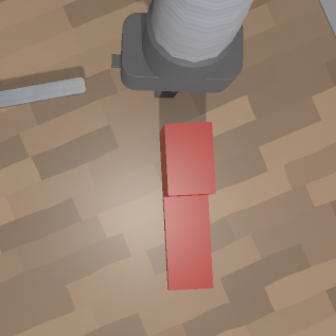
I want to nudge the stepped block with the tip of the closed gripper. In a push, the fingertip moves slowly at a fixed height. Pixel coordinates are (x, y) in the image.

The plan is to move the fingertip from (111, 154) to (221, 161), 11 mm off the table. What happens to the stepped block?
It slides, and turns clockwise by about 50° (seen from above).

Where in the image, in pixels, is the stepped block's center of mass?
(186, 180)

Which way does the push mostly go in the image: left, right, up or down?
right
